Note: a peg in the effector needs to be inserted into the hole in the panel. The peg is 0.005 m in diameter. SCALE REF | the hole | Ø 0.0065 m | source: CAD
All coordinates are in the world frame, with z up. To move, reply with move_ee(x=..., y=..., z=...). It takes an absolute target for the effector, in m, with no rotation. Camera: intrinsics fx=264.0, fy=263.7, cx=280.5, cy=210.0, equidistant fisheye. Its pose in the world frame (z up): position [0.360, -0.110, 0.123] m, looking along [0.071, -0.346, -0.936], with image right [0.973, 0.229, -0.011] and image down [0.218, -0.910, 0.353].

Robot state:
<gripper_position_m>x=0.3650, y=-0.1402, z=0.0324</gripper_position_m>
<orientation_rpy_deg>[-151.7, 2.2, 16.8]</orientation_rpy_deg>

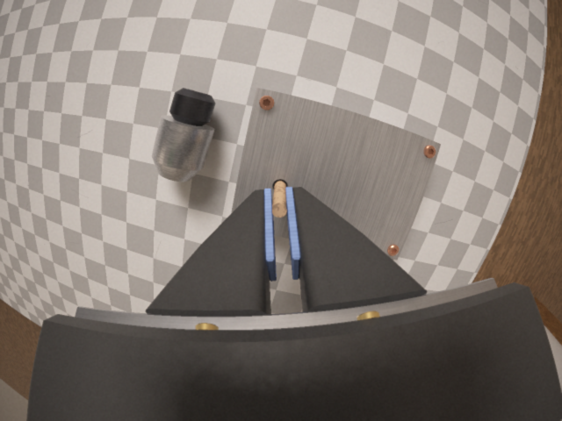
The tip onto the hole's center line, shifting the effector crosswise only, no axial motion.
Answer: move_ee(x=0.3650, y=-0.1404, z=0.0324)
